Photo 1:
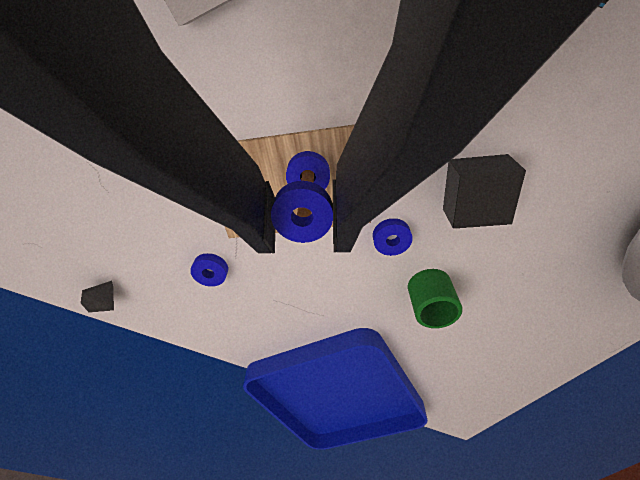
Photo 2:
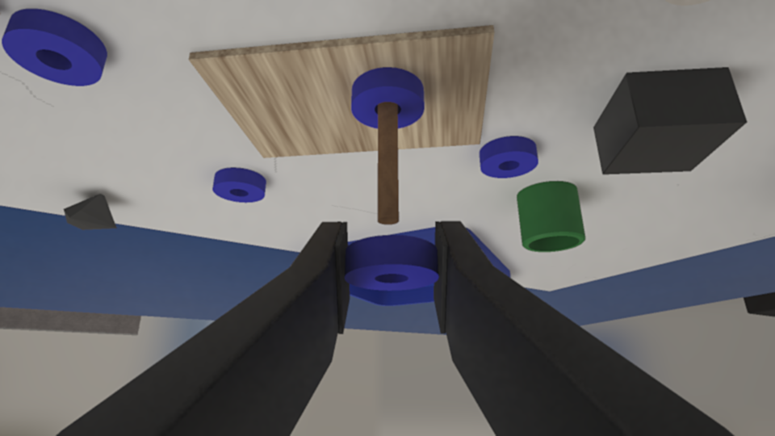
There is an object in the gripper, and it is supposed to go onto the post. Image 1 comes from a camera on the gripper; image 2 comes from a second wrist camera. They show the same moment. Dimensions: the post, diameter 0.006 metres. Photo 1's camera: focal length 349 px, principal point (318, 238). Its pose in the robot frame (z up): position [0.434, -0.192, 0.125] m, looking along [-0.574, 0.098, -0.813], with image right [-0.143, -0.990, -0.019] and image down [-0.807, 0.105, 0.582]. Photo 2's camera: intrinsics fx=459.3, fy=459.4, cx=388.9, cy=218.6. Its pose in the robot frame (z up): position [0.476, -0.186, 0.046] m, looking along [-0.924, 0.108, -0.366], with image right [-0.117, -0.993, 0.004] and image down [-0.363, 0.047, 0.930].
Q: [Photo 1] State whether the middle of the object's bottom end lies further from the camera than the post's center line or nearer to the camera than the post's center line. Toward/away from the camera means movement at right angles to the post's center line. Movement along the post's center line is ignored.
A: nearer
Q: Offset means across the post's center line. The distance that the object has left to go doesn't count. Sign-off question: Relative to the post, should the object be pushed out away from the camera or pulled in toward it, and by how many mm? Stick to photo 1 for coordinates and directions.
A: Out away from the camera, 10.7 mm
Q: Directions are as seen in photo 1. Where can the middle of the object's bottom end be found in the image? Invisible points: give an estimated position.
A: (303, 207)
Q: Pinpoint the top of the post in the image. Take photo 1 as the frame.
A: (304, 215)
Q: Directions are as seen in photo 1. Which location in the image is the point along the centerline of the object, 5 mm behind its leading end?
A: (302, 214)
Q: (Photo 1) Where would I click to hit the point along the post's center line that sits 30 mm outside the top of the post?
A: (299, 260)
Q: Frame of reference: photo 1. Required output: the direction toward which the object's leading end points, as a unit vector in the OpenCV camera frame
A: [0.02, -0.56, 0.83]
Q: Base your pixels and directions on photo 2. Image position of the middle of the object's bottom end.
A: (391, 250)
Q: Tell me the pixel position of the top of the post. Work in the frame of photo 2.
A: (388, 221)
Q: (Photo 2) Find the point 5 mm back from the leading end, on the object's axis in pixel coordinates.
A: (391, 270)
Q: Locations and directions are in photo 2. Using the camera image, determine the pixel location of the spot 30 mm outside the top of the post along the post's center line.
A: (388, 332)
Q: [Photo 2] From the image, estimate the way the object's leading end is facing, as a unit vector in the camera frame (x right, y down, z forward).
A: [-0.01, -0.92, 0.40]
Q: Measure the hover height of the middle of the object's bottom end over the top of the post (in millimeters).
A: 12.0 mm
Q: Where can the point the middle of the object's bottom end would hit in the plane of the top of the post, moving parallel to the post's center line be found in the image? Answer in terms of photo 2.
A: (391, 205)
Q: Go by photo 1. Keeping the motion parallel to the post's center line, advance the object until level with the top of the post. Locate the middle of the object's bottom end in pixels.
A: (304, 192)
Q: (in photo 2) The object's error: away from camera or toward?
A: Toward the camera.
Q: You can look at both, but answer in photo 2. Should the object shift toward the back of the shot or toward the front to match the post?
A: Toward the back
